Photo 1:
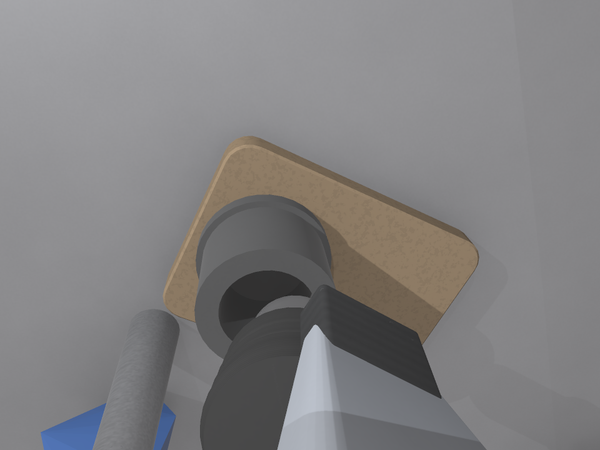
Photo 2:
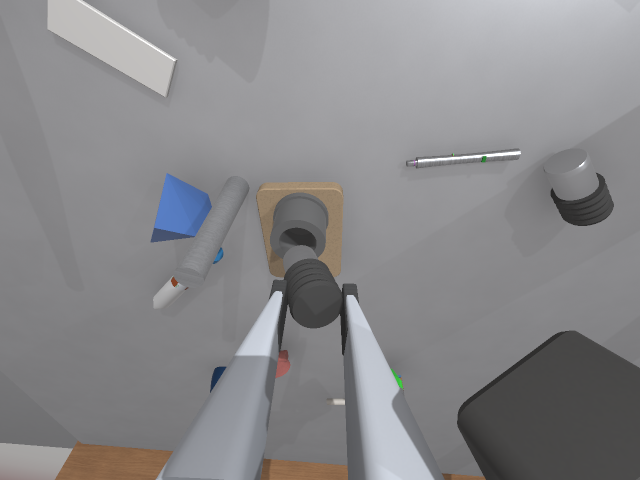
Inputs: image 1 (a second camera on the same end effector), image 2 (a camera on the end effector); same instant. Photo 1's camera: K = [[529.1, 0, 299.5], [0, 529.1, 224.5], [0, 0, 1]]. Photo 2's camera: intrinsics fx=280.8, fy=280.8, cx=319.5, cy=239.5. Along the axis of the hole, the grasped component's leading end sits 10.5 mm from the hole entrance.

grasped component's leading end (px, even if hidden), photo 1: (294, 339)
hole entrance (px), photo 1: (267, 312)
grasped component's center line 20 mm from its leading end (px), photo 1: (293, 365)
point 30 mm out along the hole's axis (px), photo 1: (272, 390)
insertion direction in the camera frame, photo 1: [-0.09, -0.42, 0.90]
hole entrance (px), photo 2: (297, 242)
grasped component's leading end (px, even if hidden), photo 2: (299, 259)
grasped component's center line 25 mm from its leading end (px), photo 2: (306, 278)
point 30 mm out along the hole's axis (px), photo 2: (293, 273)
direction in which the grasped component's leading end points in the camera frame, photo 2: [-0.24, -0.39, 0.89]
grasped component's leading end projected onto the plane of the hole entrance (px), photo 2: (300, 249)
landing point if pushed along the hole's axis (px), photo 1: (291, 315)

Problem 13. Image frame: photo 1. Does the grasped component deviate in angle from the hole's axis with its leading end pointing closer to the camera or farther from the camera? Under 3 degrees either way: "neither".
farther

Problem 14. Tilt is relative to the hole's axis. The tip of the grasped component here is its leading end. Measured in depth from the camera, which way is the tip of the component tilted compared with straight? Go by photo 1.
Away from the camera

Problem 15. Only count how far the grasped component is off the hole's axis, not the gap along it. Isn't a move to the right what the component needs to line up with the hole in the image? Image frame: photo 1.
No

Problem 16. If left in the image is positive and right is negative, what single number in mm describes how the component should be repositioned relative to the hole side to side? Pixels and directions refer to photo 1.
+6 mm

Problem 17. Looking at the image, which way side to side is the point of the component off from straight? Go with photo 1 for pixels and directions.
Right

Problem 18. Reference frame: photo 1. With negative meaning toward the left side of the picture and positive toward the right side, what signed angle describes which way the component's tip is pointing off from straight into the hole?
+4°

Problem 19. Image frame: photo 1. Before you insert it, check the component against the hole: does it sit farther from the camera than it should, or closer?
Farther

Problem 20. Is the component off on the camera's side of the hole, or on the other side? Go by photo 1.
the other side
